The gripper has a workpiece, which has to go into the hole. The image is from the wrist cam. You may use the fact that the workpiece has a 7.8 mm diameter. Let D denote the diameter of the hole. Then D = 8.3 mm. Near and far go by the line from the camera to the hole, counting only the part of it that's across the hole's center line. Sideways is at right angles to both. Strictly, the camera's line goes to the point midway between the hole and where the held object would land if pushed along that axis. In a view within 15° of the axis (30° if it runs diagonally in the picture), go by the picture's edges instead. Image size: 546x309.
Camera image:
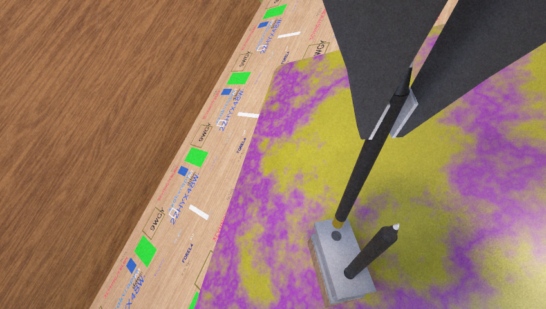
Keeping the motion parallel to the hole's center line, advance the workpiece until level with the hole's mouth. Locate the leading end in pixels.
(332, 235)
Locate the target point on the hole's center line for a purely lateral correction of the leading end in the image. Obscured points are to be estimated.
(342, 224)
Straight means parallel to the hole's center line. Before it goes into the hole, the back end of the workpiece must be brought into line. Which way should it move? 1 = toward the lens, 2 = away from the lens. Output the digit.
1
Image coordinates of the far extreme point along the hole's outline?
(338, 231)
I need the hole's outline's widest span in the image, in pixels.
11 px
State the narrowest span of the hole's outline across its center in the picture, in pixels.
9 px
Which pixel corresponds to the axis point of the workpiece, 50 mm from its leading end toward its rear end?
(353, 189)
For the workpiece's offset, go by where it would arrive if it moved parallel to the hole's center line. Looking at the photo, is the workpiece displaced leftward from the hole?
Yes
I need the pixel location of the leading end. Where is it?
(337, 224)
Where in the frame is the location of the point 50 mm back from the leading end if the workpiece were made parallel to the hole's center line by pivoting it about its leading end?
(351, 192)
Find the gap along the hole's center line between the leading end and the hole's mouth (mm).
26 mm
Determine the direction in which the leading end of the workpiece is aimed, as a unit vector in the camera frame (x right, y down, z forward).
[0.04, 0.64, 0.77]
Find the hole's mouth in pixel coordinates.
(336, 235)
